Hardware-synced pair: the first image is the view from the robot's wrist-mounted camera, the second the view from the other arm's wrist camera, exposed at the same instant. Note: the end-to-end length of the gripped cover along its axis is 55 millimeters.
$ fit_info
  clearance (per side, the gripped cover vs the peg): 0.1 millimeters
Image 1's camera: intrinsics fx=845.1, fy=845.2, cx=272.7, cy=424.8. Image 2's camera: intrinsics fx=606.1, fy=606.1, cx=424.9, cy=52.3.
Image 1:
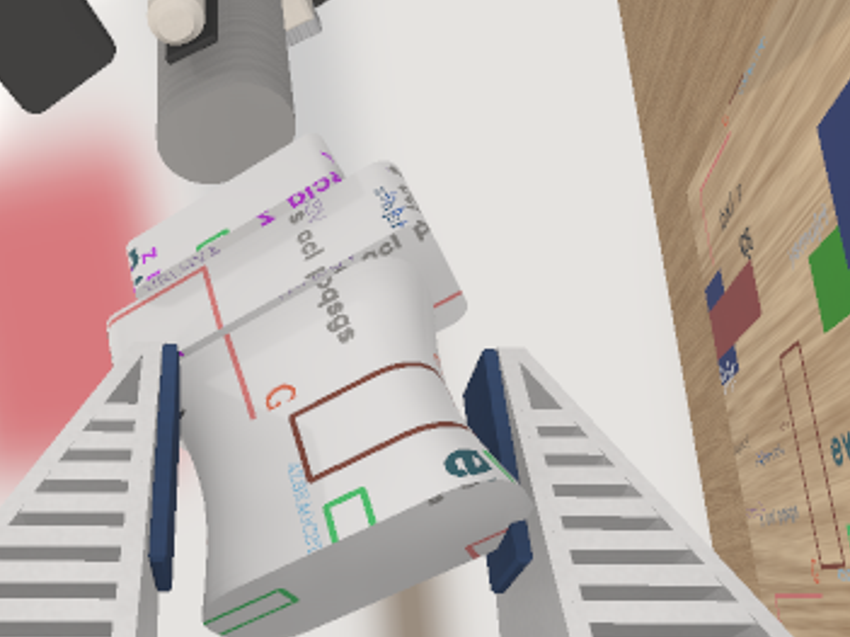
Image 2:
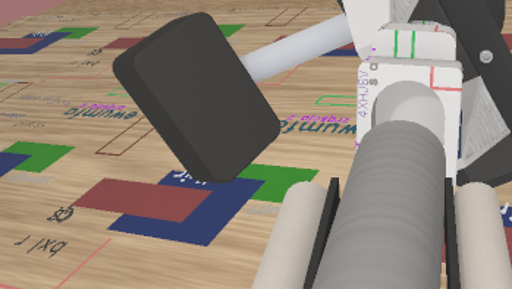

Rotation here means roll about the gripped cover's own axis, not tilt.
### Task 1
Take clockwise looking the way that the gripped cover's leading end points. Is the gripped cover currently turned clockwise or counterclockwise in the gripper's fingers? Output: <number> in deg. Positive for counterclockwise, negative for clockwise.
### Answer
+30
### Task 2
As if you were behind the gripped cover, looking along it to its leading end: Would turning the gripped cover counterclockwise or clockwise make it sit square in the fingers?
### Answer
clockwise
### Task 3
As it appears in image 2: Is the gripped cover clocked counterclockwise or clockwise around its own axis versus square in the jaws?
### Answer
clockwise
